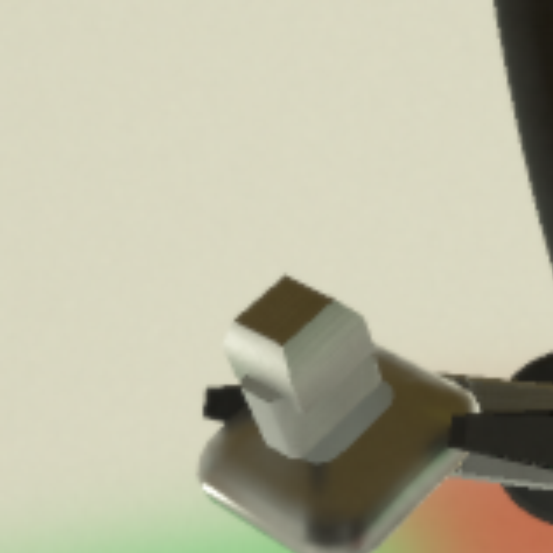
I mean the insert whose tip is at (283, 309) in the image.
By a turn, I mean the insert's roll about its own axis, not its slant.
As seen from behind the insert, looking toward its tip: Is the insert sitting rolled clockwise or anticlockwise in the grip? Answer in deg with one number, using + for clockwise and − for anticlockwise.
-22

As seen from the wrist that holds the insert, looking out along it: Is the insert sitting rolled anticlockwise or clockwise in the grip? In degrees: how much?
anticlockwise, 22 degrees

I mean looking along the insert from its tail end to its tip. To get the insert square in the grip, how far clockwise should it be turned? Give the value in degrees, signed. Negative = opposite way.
22

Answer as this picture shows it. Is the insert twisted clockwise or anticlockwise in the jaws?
clockwise
